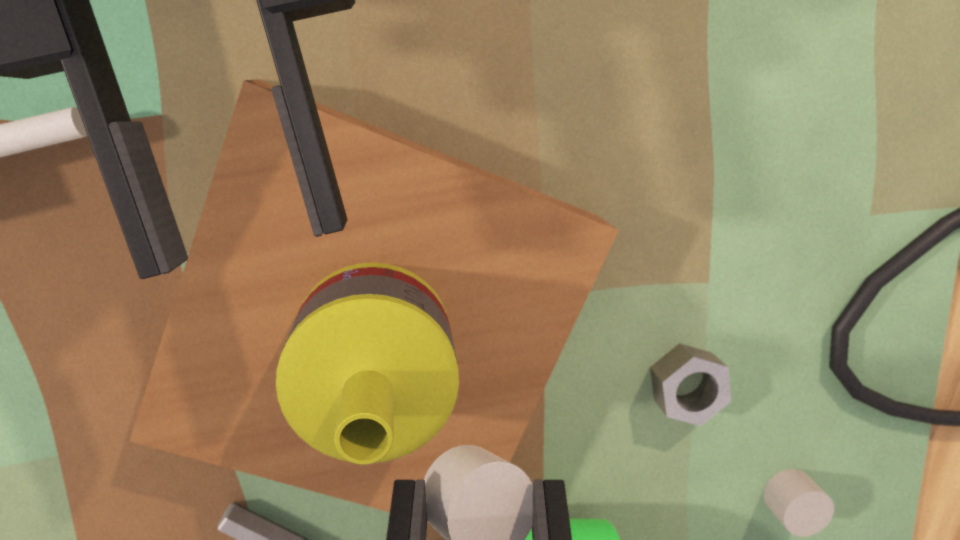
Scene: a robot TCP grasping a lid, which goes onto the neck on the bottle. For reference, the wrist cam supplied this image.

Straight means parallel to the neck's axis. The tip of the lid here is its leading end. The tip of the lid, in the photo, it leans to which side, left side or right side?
left
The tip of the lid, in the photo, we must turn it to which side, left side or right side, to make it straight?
right
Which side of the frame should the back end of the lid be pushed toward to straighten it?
Left
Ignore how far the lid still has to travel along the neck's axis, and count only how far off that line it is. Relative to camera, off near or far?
Far
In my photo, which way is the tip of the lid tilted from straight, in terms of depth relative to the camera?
Away from the camera
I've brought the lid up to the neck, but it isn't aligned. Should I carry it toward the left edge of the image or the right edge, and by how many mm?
The left edge, 17 mm
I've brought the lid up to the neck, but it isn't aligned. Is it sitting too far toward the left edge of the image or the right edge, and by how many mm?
The right edge, 17 mm
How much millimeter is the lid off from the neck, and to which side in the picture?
17 mm to the right
